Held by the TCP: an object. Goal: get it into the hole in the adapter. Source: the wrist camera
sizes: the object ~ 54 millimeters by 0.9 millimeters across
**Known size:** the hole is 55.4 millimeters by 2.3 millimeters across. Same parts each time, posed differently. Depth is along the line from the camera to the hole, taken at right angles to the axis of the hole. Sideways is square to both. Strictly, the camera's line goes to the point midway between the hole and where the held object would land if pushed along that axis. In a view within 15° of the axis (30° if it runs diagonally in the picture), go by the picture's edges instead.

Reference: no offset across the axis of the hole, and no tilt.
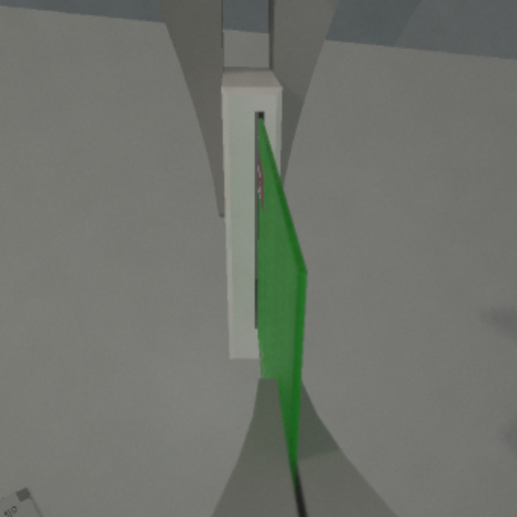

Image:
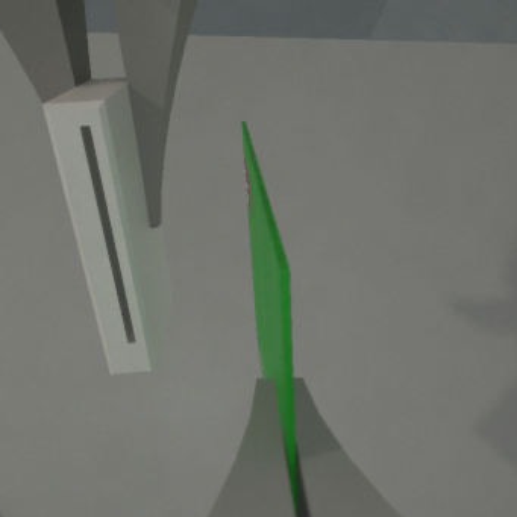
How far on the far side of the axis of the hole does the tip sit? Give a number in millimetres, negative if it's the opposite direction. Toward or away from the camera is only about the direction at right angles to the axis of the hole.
-11
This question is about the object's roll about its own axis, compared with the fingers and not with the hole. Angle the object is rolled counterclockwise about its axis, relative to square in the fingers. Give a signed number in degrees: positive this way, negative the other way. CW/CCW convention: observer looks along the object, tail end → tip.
+4
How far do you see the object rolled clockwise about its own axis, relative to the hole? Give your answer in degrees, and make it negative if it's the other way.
0
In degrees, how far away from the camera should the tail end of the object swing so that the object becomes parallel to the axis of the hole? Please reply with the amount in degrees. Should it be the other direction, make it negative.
+1
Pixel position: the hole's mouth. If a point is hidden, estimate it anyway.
(111, 246)
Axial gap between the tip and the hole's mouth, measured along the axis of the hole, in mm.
2 mm

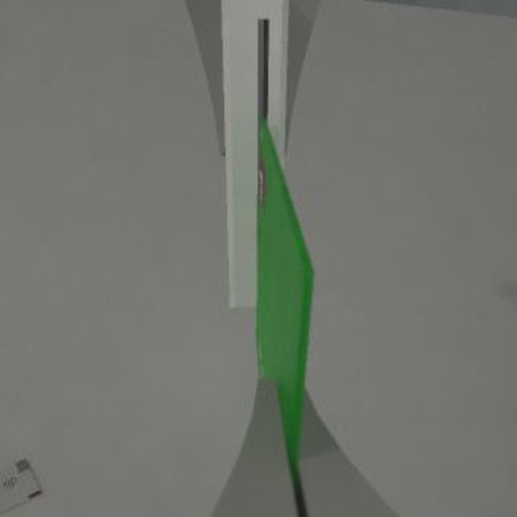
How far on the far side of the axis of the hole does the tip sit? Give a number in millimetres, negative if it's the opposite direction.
+17
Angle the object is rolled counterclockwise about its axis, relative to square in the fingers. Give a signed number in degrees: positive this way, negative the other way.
-1
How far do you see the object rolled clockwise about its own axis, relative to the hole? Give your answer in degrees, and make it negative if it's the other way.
+1
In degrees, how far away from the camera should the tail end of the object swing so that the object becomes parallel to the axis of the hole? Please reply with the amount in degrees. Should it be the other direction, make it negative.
+1
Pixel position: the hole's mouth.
(262, 162)
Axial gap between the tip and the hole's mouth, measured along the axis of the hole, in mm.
Can't tell exactly from nearly end-on: probably 0 to 8 mm. A side view would settle it.

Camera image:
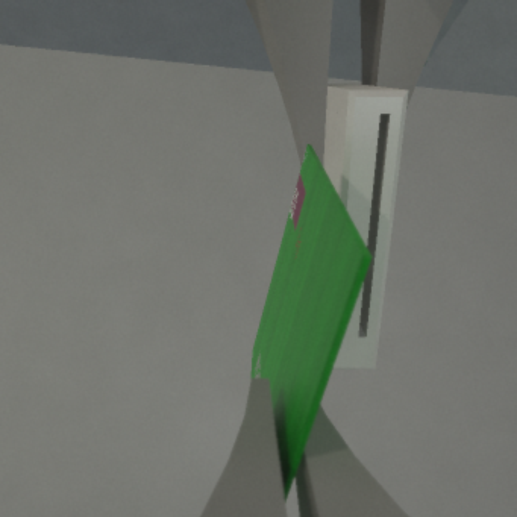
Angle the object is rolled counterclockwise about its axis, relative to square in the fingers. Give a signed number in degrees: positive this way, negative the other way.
-14
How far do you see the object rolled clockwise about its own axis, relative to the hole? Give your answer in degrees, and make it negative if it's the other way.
+14
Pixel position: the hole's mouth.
(372, 236)
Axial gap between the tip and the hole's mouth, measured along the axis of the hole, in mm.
1 mm

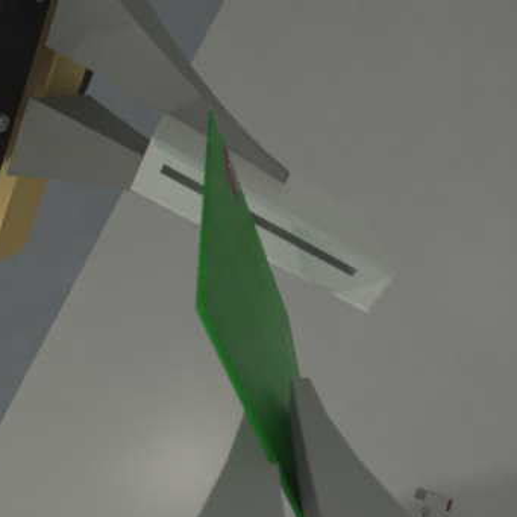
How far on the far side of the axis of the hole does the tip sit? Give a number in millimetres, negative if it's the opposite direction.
-2
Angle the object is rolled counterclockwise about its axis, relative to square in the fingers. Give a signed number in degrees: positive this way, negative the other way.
+20
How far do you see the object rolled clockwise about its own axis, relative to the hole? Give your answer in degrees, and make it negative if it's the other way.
+41
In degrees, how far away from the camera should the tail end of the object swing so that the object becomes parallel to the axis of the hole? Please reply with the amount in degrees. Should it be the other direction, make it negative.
-2
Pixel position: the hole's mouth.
(264, 224)
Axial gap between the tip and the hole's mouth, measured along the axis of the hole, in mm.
4 mm

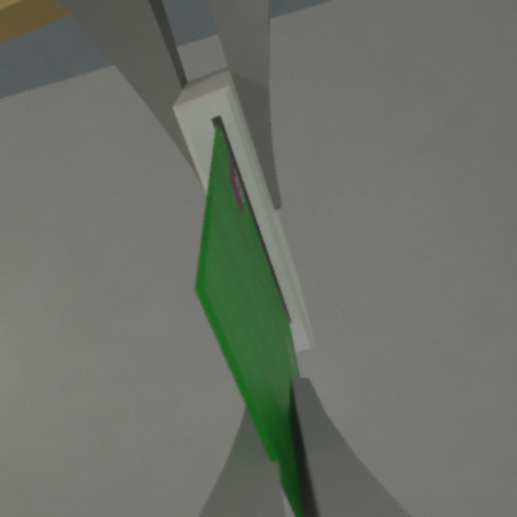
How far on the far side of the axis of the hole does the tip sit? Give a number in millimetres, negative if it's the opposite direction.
+1
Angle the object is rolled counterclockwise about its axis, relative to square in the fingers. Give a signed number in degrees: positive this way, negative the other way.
+19
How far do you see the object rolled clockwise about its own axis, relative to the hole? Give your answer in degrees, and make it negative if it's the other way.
0
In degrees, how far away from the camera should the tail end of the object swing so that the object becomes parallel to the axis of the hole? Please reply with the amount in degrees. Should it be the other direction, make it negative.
0
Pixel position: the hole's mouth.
(256, 232)
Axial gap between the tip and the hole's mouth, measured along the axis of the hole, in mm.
3 mm

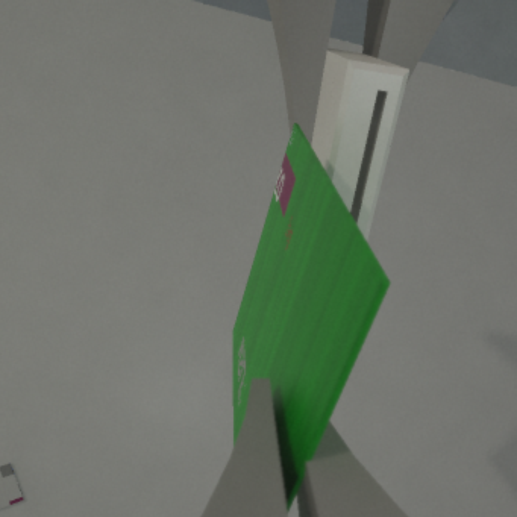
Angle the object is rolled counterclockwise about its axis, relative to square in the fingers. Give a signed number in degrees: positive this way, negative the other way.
-16
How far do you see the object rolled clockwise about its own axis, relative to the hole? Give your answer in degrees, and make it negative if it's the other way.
+8
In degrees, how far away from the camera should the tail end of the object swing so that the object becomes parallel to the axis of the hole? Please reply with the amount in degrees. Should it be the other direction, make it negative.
0
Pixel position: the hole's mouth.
(353, 217)
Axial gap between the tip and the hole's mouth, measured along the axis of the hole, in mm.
0 mm
